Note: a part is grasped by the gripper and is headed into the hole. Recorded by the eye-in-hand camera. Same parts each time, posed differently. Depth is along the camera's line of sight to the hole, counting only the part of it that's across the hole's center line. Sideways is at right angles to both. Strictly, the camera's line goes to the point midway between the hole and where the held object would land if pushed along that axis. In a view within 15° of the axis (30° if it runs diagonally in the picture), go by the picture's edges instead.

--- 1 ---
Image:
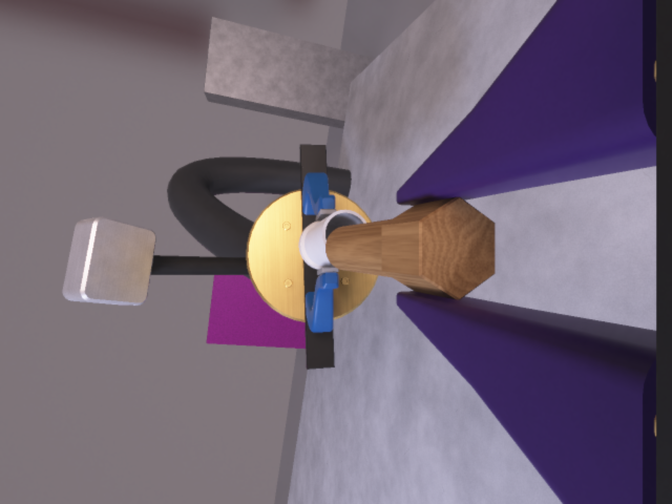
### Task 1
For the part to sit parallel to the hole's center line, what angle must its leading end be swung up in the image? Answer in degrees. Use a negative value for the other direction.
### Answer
-6.7

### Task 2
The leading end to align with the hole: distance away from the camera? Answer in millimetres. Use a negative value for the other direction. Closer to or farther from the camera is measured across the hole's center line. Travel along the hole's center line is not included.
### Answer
4

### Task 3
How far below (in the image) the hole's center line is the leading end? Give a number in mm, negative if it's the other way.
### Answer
5

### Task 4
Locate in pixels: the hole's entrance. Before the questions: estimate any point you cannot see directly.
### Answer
(346, 234)

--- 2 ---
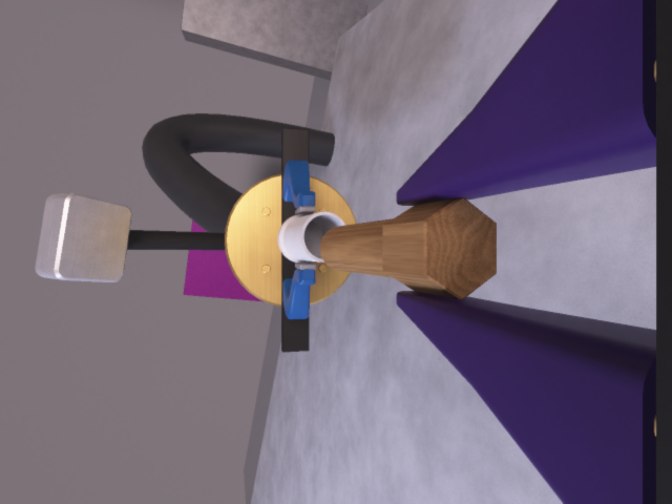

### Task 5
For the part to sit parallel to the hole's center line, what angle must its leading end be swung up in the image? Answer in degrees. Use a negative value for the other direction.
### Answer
0.0

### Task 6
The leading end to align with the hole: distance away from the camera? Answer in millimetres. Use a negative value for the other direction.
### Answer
-2

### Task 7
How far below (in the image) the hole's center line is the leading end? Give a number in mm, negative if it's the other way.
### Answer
5

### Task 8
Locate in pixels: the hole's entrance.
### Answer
(325, 237)

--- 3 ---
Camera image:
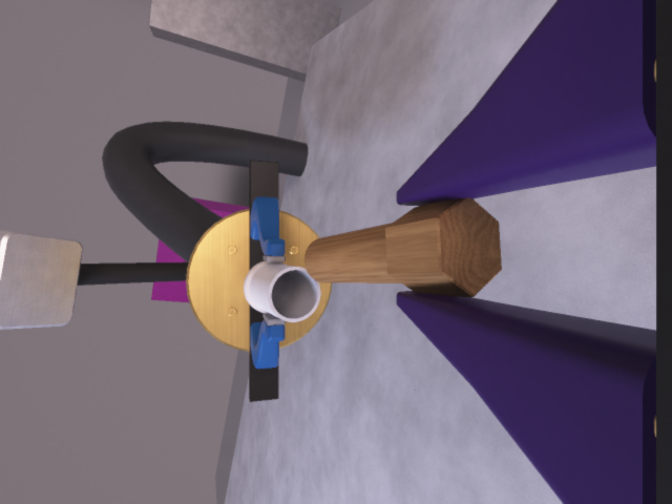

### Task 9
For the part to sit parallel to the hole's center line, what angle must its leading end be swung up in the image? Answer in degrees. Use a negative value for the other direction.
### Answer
5.0

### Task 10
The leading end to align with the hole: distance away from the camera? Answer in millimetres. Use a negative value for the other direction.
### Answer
-8

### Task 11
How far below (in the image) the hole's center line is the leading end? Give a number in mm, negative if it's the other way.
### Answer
-15

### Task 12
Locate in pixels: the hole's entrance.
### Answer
(295, 294)

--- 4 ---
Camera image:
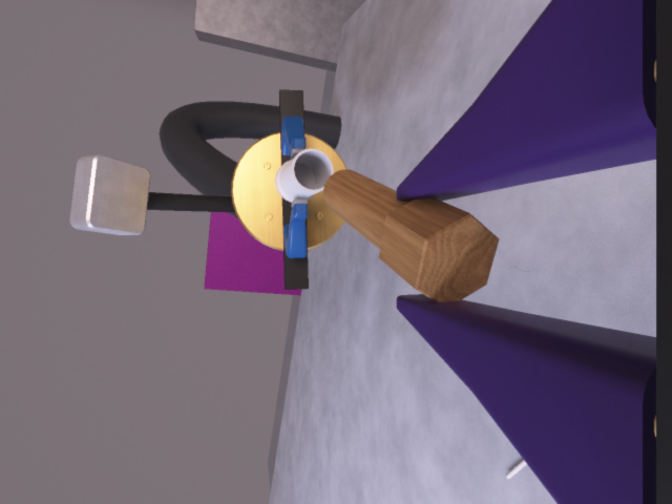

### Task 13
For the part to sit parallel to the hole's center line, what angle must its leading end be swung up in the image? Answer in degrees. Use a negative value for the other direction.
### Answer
-19.1

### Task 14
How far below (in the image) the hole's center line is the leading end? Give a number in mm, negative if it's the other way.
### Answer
14

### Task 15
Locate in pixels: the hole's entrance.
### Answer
(312, 170)

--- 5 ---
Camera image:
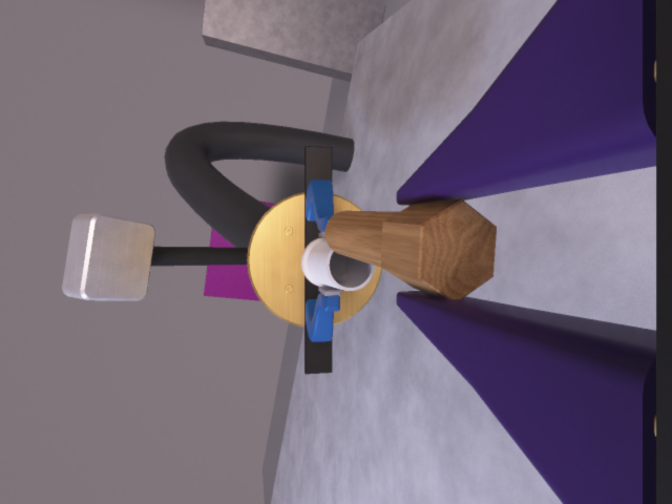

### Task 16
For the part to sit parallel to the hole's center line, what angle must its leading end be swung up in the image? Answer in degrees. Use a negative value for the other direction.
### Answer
-5.6

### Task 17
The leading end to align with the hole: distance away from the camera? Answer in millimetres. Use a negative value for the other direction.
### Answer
3

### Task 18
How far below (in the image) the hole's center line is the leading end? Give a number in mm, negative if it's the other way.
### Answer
-13

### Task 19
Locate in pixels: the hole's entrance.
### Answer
(351, 264)

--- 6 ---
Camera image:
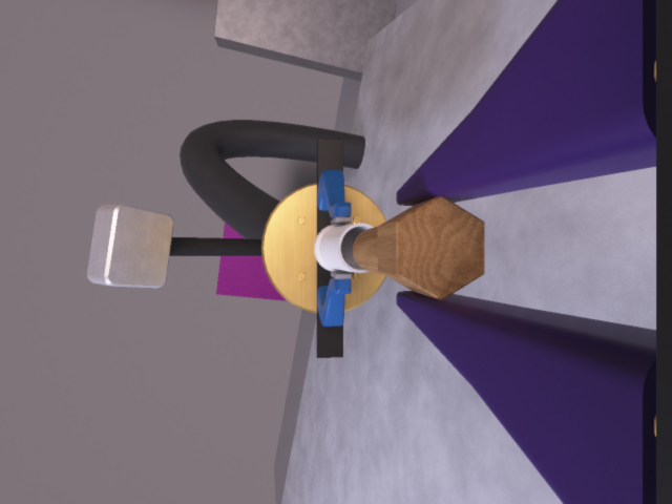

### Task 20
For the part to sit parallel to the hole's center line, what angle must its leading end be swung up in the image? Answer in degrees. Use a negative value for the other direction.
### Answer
0.6

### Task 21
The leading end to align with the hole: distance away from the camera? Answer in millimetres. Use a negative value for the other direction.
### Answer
-2

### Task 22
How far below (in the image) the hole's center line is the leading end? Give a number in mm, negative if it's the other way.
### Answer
1

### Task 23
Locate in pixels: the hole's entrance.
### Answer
(361, 248)

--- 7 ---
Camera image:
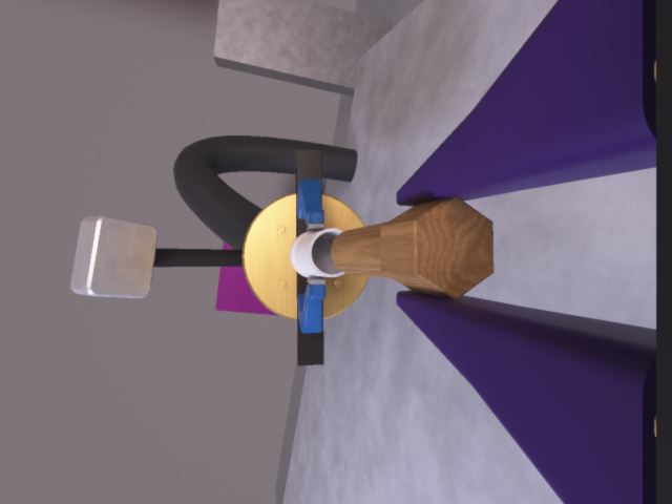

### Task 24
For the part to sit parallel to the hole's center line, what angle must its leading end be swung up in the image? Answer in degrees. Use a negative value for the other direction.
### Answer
-0.9

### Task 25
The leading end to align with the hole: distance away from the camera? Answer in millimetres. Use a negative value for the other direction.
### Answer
-4

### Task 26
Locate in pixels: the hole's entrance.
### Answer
(332, 252)

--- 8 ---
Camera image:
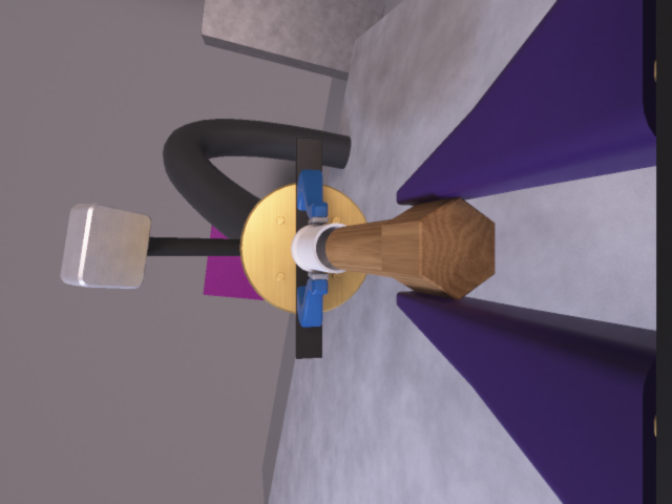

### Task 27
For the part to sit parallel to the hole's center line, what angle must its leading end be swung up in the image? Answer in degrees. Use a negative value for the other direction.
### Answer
0.0

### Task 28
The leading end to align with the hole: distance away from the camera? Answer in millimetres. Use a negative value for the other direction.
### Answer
0

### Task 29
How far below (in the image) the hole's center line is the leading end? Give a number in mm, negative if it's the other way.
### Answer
0

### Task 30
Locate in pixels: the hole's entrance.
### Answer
(337, 248)
